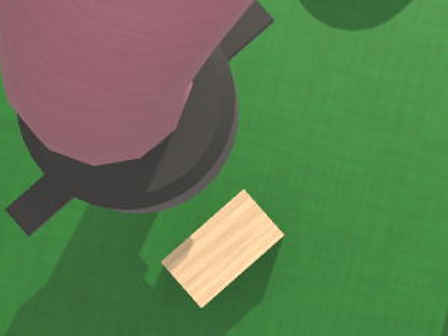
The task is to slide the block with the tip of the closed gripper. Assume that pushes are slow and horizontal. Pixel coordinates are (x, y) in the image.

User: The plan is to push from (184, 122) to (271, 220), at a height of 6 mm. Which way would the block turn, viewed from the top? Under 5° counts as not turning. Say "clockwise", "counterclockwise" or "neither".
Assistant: clockwise
